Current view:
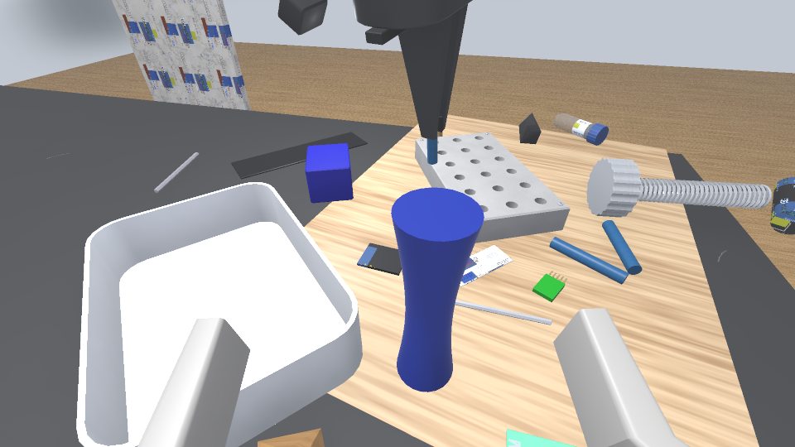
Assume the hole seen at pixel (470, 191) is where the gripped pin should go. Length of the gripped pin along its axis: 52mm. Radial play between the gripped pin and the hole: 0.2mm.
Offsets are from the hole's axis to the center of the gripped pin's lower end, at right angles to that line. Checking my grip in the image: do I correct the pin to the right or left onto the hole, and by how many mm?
Right, 34.1 mm
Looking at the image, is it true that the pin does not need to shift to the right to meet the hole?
No
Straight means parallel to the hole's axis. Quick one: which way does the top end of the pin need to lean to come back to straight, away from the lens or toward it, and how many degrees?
Away from the lens, 9°
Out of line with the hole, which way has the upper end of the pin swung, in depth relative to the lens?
Toward the lens
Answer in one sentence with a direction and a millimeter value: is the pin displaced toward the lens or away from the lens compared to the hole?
It is displaced 25.2 mm away from the lens.
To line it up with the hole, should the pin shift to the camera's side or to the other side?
the camera's side
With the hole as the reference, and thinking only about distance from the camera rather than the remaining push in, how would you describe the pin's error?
Further from the camera than the target
